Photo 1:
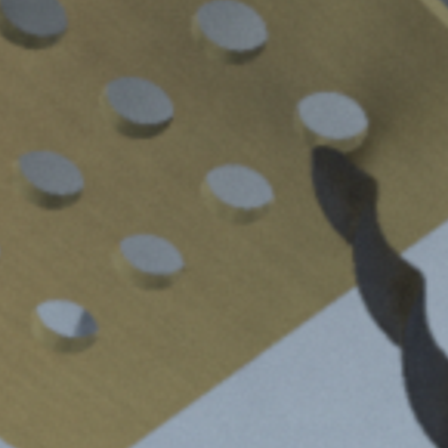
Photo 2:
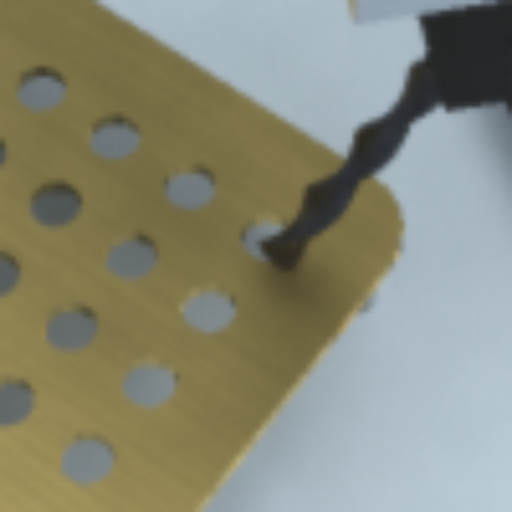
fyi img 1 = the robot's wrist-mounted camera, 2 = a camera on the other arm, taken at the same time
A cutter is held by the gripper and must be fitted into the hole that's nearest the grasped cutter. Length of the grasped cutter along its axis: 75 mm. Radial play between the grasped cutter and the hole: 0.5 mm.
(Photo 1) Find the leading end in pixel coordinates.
x=333, y=162

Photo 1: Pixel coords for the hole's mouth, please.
x=330, y=123

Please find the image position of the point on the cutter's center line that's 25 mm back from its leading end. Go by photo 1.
x=427, y=358

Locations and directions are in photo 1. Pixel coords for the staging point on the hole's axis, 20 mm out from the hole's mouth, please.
x=283, y=278

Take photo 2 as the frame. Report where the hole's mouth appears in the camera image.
x=267, y=236

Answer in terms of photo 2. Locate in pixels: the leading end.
x=275, y=256

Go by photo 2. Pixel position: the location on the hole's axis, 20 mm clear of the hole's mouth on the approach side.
x=268, y=148

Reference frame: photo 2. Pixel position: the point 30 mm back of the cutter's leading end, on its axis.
x=396, y=118

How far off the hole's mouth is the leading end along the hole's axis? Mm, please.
0.9 mm

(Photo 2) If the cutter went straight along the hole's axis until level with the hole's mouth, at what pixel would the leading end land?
x=275, y=260

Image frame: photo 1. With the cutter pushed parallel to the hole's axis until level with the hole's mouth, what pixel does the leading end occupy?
x=335, y=155

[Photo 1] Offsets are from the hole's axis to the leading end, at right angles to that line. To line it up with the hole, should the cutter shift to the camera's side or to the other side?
the camera's side

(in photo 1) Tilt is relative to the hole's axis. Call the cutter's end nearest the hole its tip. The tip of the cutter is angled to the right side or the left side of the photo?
It is angled to the left side.

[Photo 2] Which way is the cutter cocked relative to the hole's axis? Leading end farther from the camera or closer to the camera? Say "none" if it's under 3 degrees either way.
closer

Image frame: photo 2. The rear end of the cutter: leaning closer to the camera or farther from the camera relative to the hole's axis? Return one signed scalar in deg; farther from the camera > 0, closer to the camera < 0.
+4
